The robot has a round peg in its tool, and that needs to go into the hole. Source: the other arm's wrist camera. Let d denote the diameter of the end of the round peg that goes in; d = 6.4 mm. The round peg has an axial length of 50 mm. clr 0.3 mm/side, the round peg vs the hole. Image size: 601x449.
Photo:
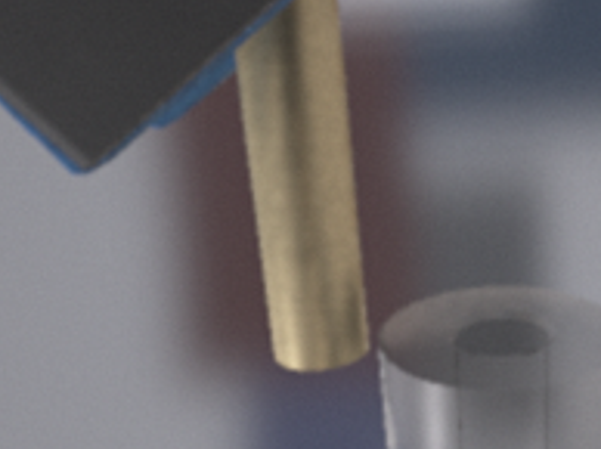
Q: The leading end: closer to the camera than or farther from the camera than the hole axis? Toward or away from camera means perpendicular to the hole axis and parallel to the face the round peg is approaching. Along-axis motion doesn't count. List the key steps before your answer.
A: Leading end at [322, 350], hole at [501, 331]
Gap along the axis ≈ 0.3 mm
Pushed straight in, it lands at [322, 354]
Its miss has a component of 9.6 px closer to the camera
Scale that way ≈ 5.94 px/mm
Offset = 9.6 / 5.94 = 1.6 mm
Answer: closer
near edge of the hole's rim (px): [508, 352]
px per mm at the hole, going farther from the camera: 5.9
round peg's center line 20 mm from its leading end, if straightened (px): [286, 53]
